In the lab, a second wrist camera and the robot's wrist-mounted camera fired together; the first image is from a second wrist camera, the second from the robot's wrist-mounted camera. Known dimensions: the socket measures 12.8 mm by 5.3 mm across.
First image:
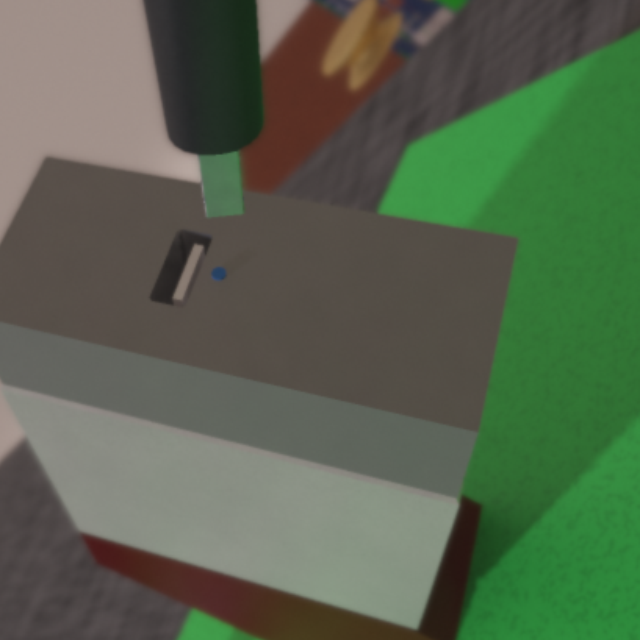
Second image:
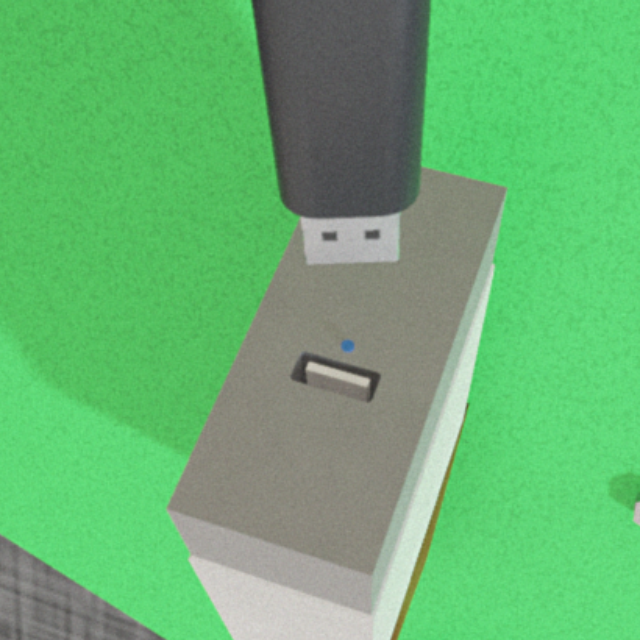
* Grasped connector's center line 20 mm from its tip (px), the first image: (206, 42)

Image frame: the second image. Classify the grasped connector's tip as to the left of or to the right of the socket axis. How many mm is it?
Right, 3.0 mm

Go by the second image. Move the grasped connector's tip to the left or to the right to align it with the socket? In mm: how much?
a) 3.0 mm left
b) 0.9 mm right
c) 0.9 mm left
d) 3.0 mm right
a
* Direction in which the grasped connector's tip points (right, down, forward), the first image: [0.14, 0.52, 0.84]
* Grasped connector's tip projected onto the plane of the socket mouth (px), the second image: (353, 334)
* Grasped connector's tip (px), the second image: (351, 249)

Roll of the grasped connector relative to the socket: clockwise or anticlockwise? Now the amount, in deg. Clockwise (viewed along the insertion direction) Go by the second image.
Anticlockwise, 20°

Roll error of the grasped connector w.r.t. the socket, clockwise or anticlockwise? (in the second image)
Anticlockwise
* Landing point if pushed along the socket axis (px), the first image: (234, 279)
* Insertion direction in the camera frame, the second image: [0.03, 0.42, 0.91]
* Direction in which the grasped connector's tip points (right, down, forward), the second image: [0.04, 0.42, 0.91]
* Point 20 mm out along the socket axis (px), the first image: (162, 167)

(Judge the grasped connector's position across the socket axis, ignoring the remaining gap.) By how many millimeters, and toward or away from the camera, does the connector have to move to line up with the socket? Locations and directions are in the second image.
7.1 mm toward the camera.

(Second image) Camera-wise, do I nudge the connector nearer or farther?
nearer
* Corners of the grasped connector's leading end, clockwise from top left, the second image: (305, 237), (397, 234), (398, 262), (305, 265)
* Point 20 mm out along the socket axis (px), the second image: (330, 297)
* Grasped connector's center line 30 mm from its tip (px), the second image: (343, 60)
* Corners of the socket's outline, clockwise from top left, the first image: (178, 228), (213, 235), (184, 308), (148, 300)
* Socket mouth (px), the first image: (181, 267)
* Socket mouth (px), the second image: (335, 376)

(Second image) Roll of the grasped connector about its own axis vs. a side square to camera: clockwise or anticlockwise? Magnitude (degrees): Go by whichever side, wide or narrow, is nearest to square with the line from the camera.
Clockwise, 1°
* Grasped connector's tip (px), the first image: (222, 178)

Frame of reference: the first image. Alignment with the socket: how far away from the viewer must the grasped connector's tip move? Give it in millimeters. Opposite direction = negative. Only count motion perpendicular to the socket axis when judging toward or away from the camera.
3.4

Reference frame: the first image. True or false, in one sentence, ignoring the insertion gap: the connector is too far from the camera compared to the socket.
False, it is not too far from the camera.
